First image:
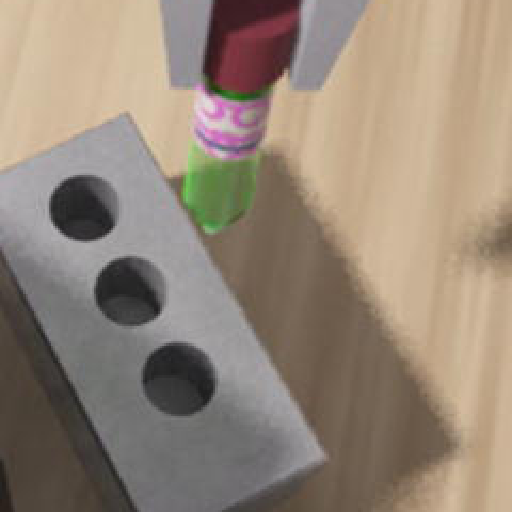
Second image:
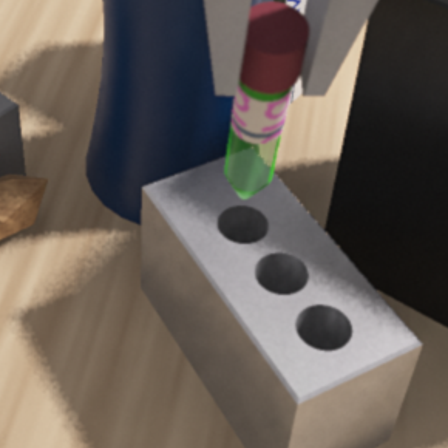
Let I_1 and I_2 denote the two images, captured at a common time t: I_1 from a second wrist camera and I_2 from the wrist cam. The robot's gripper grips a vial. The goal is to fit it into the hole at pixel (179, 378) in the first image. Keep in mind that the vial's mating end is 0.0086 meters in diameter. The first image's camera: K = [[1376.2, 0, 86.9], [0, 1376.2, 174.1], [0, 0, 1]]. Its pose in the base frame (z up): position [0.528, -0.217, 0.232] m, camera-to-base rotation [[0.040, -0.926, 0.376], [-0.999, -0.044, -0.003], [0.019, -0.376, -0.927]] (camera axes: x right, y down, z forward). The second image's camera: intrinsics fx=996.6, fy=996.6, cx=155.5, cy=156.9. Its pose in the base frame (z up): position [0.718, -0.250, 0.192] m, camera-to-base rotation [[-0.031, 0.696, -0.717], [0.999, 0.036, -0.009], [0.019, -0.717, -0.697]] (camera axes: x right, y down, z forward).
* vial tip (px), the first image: [211, 226]
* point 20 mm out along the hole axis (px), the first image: [191, 342]
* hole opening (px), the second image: [242, 224]
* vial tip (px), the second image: [244, 194]
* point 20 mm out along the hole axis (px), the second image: [251, 156]
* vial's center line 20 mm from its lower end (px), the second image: [256, 130]
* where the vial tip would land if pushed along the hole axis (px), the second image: [234, 278]
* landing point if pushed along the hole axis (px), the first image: [195, 282]
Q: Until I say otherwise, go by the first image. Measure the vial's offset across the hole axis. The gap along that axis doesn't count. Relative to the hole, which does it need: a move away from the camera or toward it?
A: toward
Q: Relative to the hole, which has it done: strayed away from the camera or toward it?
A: away
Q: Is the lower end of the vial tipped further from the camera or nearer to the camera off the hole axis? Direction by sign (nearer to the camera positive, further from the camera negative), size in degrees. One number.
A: 11
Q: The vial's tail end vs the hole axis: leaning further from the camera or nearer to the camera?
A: further
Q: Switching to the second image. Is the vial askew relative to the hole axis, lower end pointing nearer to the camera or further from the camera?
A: further
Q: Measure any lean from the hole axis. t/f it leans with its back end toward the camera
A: true
